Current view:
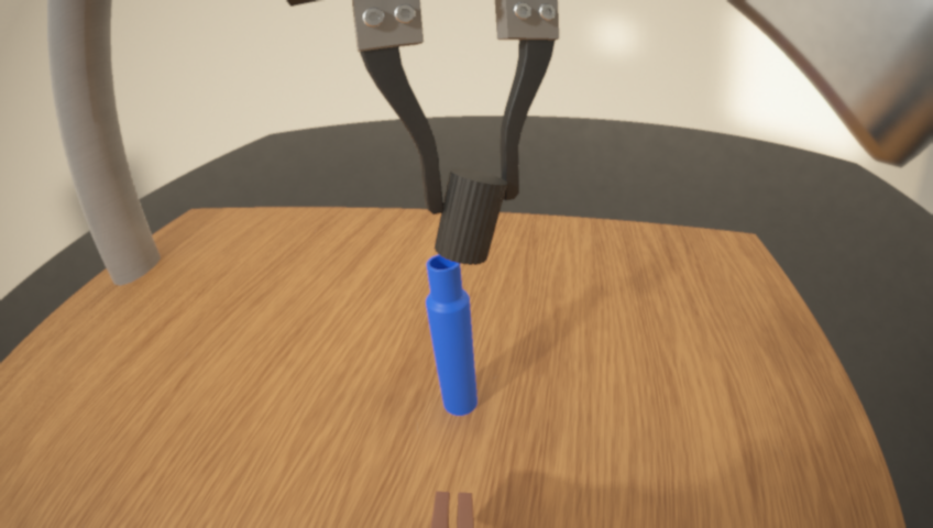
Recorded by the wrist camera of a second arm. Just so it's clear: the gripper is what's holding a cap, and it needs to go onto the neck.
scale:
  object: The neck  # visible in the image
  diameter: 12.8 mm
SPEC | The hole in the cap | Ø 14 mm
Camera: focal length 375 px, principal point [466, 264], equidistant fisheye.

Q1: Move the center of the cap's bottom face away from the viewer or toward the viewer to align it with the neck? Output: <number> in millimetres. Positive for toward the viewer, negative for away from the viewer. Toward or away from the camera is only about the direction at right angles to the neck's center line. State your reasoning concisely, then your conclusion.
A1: Leading end at [460, 252], neck at [443, 262]
Gap along the axis ≈ 11.3 mm
Pushed straight on, it lands at [463, 280]
Its miss has a component of 20.6 px toward the viewer
Scale that way ≈ 1.49 px/mm
Offset = 20.6 / 1.49 = 13.8 mm
=> -13.8
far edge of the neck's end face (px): [442, 253]
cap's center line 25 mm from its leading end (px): [478, 179]
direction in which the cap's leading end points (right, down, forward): [-0.22, 0.89, 0.41]
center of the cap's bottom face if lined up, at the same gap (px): [440, 235]
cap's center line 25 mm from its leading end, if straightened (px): [454, 180]
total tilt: 18°
